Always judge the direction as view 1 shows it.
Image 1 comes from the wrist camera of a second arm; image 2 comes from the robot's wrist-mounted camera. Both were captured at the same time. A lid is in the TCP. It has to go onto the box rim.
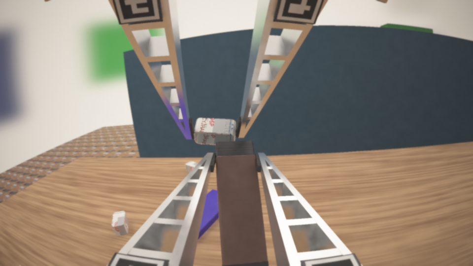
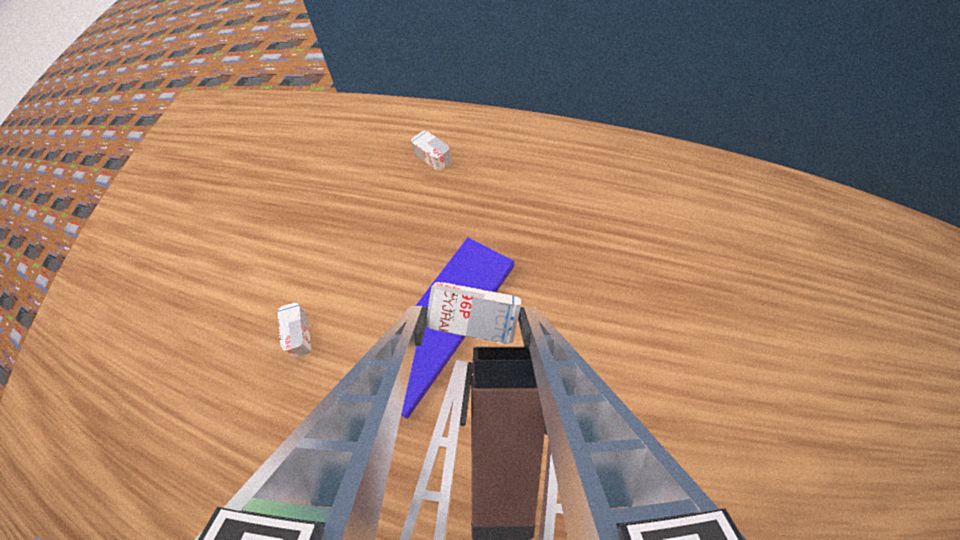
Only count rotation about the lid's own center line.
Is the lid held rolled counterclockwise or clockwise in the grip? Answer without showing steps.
Counterclockwise
